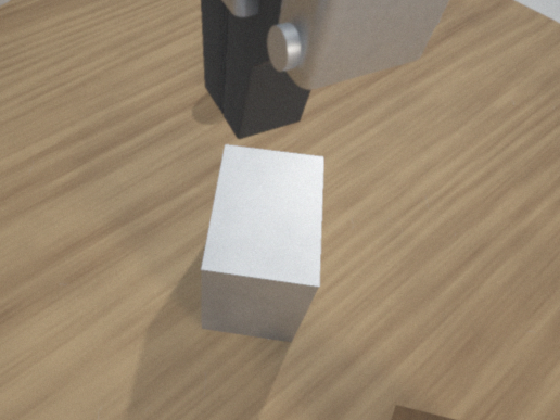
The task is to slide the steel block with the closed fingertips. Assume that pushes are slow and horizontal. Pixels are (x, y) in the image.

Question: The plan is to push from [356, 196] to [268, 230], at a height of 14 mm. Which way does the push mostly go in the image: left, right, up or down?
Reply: left

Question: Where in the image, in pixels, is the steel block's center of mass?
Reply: [259, 247]

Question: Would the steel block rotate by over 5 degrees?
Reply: Yes
